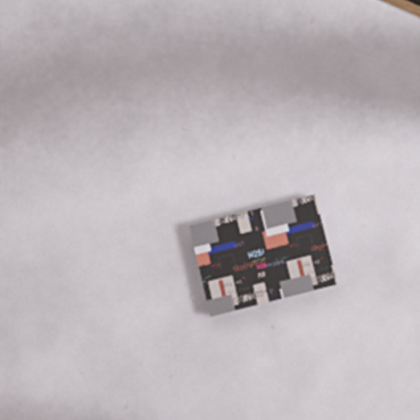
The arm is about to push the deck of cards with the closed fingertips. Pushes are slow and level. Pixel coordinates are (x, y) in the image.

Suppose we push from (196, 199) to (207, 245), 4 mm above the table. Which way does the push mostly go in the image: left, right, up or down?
down

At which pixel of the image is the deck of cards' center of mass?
(263, 255)

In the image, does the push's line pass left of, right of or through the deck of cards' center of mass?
Left of it

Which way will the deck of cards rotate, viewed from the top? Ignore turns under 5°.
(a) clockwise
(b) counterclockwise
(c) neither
b
